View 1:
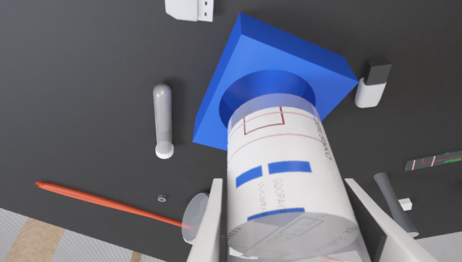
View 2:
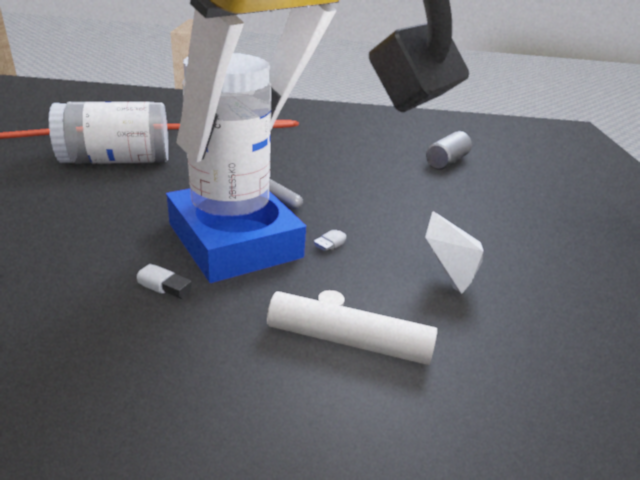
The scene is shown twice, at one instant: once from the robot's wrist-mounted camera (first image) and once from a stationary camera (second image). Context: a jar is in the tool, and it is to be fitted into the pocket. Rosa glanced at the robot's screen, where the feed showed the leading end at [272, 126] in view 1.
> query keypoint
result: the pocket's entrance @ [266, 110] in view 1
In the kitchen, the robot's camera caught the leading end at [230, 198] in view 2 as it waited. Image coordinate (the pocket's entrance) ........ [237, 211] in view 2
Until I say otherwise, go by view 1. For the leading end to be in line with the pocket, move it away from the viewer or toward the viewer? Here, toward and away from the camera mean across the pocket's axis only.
toward

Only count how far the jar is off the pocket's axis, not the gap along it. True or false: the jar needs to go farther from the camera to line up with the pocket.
False

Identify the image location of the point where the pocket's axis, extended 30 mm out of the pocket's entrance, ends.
[271, 143]

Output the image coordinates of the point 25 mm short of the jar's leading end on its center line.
[277, 156]

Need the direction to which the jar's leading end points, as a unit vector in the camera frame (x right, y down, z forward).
[0.00, -0.73, 0.68]

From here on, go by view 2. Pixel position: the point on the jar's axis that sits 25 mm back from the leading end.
[229, 169]

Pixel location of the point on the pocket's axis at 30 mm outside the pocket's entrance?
[237, 177]

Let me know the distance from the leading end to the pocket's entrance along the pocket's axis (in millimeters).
11.1

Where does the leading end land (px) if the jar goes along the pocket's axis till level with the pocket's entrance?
[230, 210]

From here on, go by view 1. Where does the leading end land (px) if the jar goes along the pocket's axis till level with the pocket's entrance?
[270, 115]
